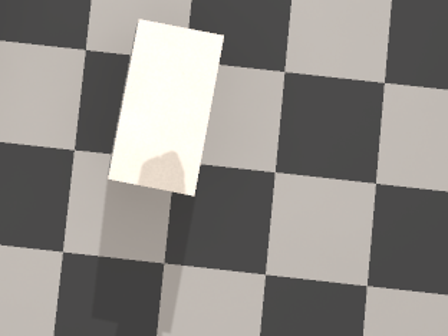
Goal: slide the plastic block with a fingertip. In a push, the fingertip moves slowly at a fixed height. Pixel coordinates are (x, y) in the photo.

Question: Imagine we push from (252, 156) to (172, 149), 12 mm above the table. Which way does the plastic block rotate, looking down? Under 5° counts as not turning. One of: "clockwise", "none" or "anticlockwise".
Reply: clockwise

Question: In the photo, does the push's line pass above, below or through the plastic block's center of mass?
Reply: Below it

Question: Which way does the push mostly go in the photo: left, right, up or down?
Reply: left
